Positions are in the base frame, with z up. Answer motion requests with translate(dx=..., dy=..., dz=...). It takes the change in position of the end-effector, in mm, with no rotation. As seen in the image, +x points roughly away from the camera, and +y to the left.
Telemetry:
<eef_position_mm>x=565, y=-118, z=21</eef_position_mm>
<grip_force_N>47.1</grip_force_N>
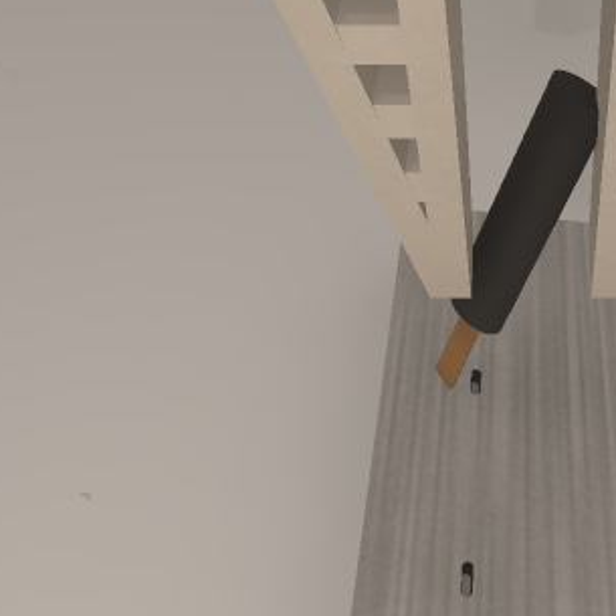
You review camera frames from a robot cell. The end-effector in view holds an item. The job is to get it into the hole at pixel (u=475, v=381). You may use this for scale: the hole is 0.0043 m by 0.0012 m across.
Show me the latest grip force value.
47.1 N

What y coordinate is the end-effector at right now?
-118 mm

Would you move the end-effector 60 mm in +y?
translate(dx=0, dy=60, dz=0)

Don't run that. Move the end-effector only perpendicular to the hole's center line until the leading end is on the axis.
translate(dx=12, dy=-5, dz=0)
